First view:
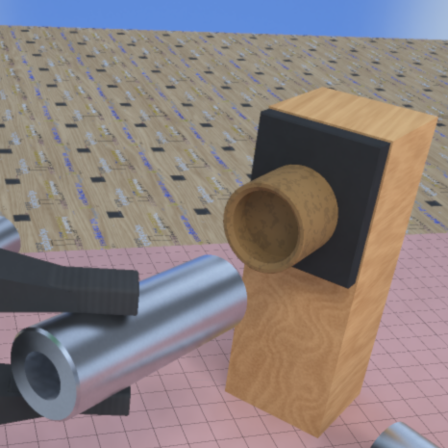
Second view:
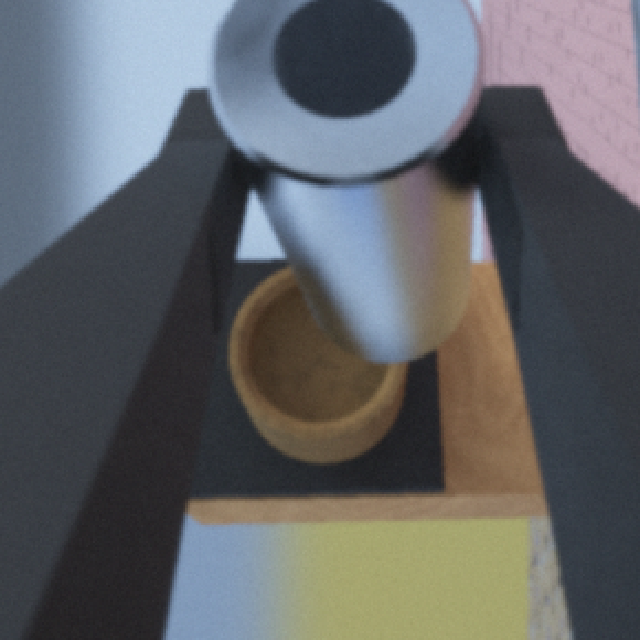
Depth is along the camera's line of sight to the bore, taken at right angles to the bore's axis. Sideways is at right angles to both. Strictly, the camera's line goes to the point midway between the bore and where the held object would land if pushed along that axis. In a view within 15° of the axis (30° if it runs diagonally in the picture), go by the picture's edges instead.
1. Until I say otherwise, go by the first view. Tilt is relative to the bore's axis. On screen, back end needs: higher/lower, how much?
Lower, 4.4°

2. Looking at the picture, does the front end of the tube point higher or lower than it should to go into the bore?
lower

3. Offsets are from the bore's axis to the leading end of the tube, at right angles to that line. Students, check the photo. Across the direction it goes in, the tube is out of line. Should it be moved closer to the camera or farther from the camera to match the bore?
Closer

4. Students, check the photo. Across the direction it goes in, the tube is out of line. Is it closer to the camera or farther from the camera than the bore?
Farther

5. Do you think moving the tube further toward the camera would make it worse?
No

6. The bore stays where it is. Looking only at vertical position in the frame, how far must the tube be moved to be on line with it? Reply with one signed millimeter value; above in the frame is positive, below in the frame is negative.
+11 mm
